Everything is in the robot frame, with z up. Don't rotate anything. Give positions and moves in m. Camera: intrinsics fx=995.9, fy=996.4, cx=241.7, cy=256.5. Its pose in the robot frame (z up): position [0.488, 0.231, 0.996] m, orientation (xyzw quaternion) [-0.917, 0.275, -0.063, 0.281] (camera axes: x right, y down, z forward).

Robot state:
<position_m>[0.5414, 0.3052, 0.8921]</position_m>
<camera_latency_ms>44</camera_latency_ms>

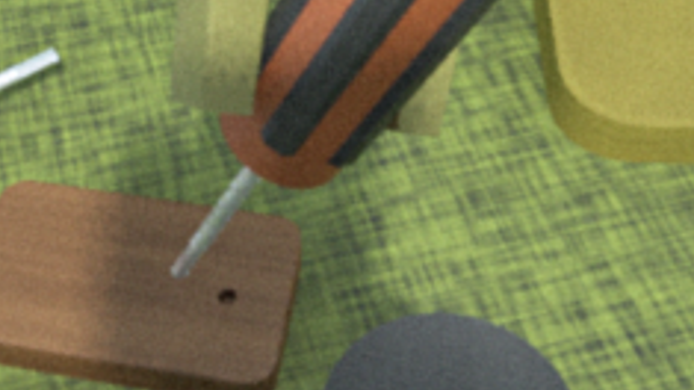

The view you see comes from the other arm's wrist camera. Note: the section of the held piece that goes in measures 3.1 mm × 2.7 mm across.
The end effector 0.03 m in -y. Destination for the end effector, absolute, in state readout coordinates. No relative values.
[0.5414, 0.2752, 0.8921]
